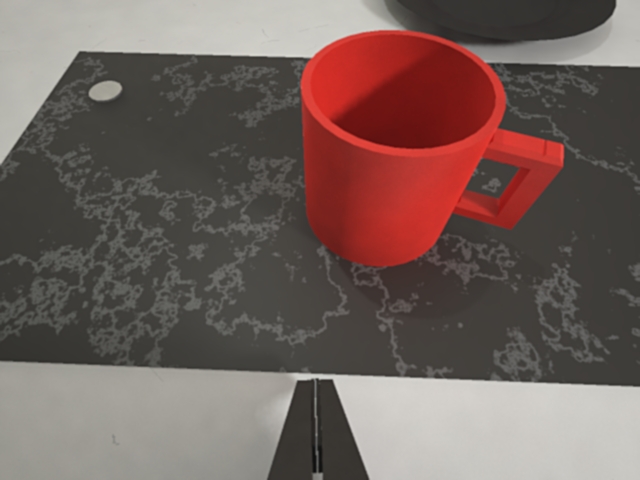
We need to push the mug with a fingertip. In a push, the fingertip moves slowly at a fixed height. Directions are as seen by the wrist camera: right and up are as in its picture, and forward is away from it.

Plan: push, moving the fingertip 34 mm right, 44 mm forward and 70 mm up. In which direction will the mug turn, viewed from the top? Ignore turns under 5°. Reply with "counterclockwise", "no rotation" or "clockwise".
no rotation

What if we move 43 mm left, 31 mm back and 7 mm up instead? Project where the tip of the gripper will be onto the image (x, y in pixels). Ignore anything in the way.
(171, 411)

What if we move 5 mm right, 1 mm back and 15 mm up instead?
(327, 352)

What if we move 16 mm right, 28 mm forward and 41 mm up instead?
(349, 276)
